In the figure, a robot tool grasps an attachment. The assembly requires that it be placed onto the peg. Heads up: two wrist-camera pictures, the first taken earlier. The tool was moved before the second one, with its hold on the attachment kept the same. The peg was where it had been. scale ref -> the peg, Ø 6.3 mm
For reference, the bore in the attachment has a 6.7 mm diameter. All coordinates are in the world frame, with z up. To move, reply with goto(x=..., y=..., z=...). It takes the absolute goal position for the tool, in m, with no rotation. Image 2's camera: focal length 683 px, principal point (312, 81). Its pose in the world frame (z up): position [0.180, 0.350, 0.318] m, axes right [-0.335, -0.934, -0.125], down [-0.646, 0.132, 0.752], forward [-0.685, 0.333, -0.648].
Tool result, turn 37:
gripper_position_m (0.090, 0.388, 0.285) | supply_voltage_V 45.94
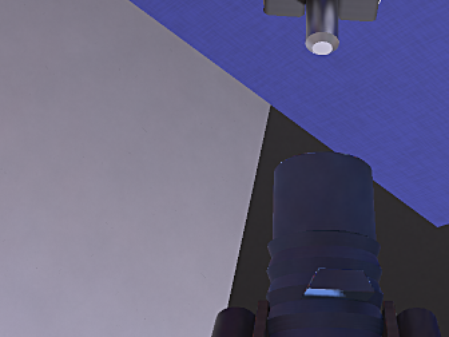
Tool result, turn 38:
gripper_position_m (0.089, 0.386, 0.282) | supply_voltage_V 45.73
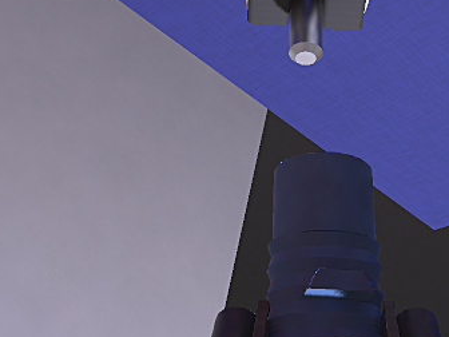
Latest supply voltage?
45.73 V
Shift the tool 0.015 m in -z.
goto(x=0.089, y=0.386, z=0.267)
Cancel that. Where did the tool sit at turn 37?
(0.090, 0.388, 0.285)
